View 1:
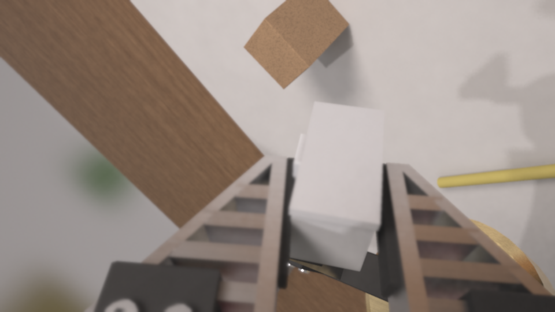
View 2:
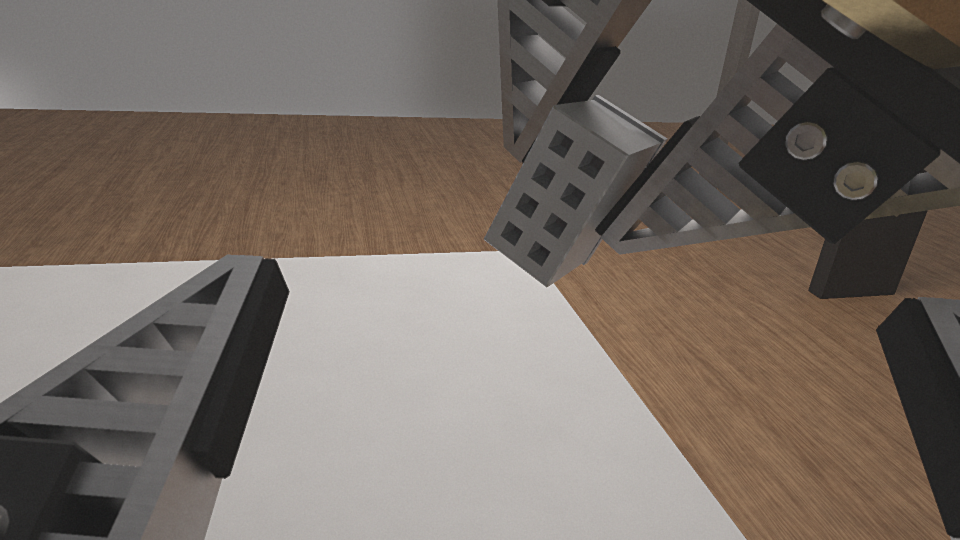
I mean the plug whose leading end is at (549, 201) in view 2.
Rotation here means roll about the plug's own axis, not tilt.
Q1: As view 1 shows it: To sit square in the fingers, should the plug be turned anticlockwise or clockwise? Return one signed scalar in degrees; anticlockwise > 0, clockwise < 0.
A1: 8
